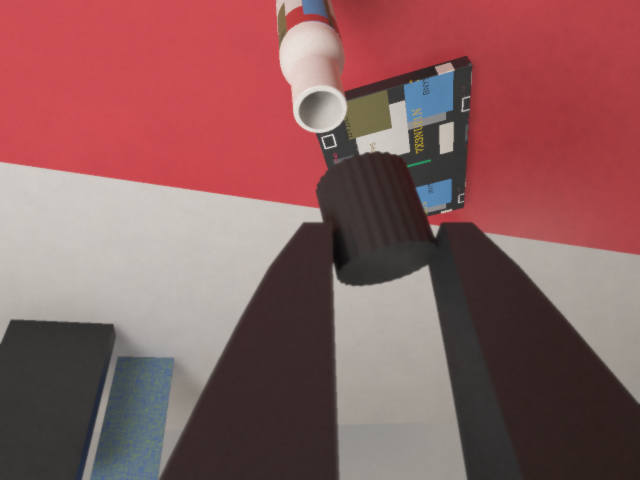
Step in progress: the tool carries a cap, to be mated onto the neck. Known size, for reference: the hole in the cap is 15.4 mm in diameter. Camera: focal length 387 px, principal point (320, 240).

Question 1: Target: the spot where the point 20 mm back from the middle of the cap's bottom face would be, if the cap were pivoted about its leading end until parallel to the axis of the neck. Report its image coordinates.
(377, 255)

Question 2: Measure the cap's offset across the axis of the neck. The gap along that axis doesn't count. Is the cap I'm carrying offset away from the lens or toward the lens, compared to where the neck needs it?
It's offset away from the lens.

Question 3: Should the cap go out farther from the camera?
No

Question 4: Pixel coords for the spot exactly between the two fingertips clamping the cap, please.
(382, 240)

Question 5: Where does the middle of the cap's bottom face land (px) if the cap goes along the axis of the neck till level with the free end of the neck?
(345, 111)

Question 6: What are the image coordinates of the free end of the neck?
(320, 111)

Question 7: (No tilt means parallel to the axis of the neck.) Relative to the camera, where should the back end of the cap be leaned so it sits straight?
Toward the camera

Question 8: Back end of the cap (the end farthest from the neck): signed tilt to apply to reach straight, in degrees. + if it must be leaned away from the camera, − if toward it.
-12°

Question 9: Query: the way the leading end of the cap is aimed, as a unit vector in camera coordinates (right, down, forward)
[-0.21, -0.88, 0.44]

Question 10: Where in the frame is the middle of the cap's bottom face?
(361, 182)

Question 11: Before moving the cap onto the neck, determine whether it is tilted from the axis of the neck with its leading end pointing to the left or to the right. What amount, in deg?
left, 5°

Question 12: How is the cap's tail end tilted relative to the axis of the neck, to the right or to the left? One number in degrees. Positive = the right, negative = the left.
+5
